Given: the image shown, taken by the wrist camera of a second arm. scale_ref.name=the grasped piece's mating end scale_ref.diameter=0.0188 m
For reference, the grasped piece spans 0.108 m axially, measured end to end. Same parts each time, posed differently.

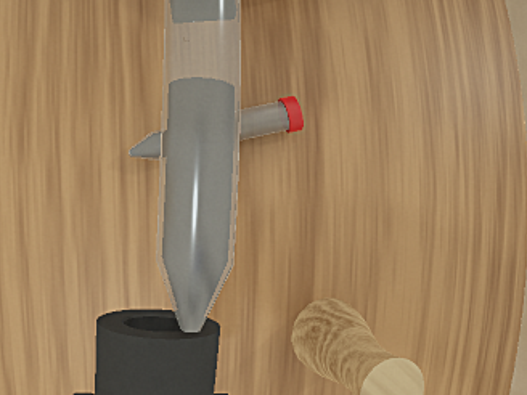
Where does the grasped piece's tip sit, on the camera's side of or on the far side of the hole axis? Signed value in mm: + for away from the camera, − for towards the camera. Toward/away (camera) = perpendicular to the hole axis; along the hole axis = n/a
-14.1
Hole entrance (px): [158, 322]

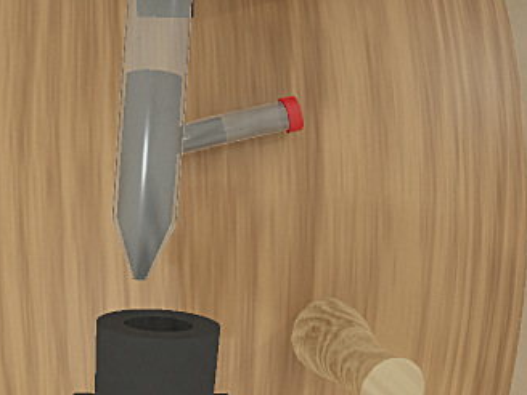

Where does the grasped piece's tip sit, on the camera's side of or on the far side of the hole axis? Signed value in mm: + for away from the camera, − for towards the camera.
10.3
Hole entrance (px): [158, 322]

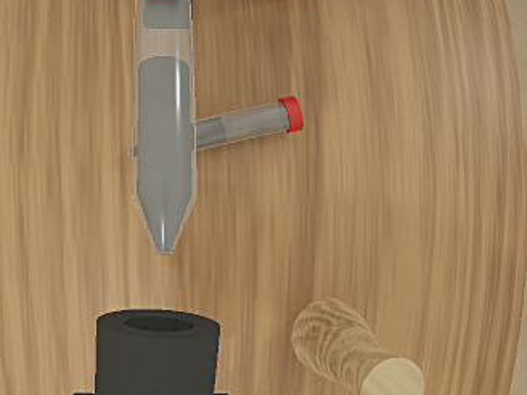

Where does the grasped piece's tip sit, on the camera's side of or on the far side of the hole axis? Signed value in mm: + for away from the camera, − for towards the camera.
6.6
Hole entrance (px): [158, 322]

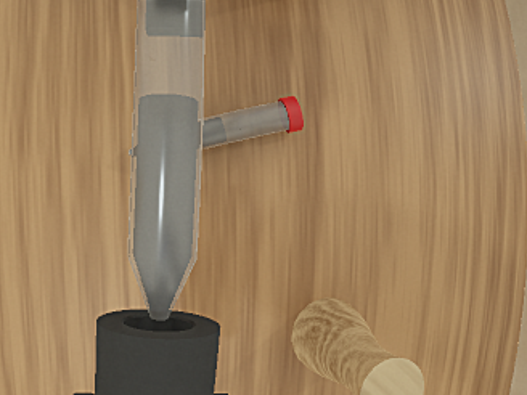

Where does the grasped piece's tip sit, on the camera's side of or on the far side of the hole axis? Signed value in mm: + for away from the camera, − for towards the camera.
0.0
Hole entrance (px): [158, 322]
